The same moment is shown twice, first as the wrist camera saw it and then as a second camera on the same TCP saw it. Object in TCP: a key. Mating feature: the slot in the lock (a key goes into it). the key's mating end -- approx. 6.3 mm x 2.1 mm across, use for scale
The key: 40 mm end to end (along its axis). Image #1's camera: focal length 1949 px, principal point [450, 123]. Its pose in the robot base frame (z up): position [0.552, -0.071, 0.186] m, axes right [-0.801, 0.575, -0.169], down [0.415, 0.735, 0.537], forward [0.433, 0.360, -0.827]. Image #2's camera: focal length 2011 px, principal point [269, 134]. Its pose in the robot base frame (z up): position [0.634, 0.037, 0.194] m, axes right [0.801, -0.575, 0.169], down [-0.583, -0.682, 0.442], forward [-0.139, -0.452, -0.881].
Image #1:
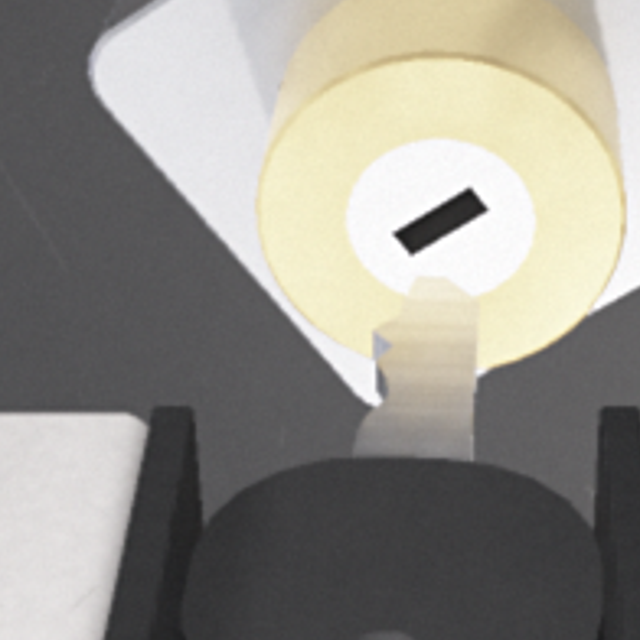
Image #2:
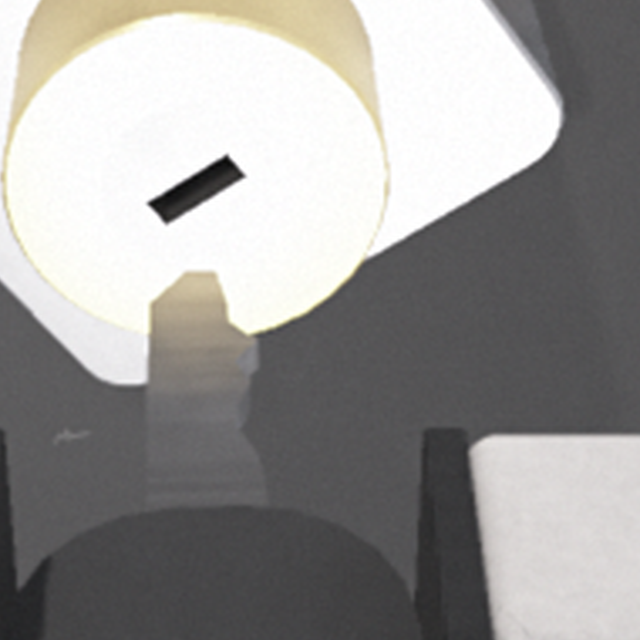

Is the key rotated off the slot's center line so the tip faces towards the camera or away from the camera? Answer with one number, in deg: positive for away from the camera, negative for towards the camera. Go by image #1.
2

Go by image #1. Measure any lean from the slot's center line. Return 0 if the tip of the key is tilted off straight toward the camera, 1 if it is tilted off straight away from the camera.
1

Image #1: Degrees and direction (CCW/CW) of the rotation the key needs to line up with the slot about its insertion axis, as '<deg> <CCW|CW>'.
35 CCW

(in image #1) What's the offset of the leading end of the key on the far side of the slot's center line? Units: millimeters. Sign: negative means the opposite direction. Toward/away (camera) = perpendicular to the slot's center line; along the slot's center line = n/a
-0.5

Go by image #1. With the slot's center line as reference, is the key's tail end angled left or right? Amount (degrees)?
Left, 1°

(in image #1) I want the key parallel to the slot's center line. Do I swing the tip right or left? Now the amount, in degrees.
Left, 1°
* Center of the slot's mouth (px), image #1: [440, 221]
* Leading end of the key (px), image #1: [431, 290]
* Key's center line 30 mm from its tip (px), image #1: [394, 605]
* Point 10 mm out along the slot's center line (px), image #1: [434, 303]
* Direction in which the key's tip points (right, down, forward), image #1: [0.05, -0.43, 0.90]
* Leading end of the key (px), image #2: [200, 283]
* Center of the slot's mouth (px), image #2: [196, 189]
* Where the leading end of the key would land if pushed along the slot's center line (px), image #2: [200, 195]
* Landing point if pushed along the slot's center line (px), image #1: [436, 215]

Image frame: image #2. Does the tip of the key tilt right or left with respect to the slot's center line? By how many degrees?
Left, 1°
